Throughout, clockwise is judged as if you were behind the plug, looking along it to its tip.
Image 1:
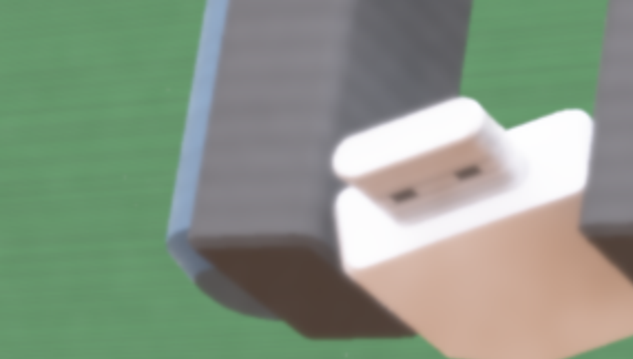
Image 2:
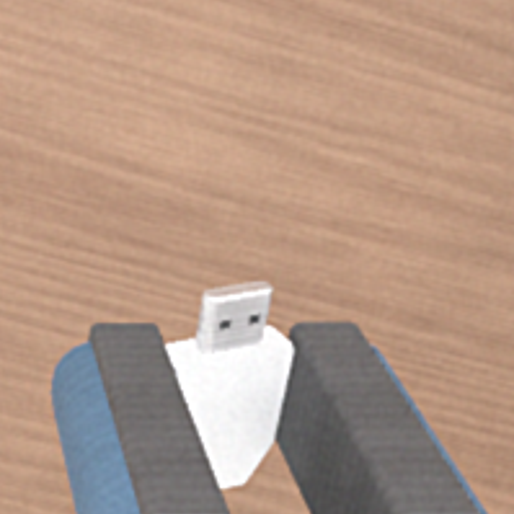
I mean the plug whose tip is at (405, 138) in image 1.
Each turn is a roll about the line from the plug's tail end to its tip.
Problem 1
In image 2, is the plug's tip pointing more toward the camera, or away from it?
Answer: toward
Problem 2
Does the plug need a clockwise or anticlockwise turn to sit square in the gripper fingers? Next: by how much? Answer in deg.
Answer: anticlockwise, 18°
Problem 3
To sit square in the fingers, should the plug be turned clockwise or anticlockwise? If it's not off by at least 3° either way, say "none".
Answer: anticlockwise
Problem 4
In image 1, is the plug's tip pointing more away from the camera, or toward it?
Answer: toward
